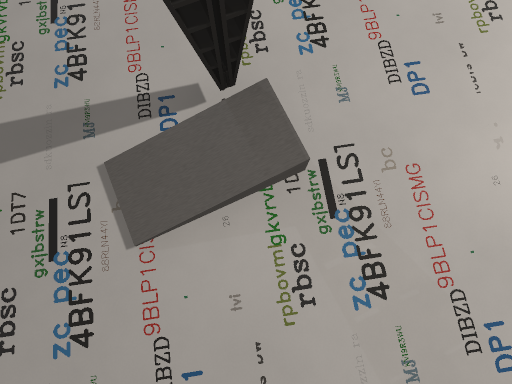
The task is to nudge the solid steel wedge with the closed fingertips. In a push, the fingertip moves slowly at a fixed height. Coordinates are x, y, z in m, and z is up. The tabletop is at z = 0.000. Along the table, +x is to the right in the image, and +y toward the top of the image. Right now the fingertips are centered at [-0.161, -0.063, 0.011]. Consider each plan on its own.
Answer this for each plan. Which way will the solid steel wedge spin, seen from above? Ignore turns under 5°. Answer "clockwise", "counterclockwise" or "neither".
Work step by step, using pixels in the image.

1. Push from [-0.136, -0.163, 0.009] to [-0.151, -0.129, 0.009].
Center of mass: [224, 153]
Path: [262, 232] to [236, 176]
Looking along the push, its line passes 0.001 m right of the center of mass.
That leaves almost no lever to turn it.
Answer: neither

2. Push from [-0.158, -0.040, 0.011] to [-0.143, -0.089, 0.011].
Center of mass: [224, 153]
Path: [227, 46] to [250, 114]
Looking along the push, its line passes 0.023 m left of the center of mass.
Pushing on the left turns it clockwise.
Answer: clockwise

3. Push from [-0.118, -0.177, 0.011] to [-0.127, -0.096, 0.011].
Center of mass: [224, 153]
Path: [295, 257] to [276, 124]
Looking along the push, its line passes 0.034 m right of the center of mass.
Pushing on the right turns it counterclockwise.
Answer: counterclockwise
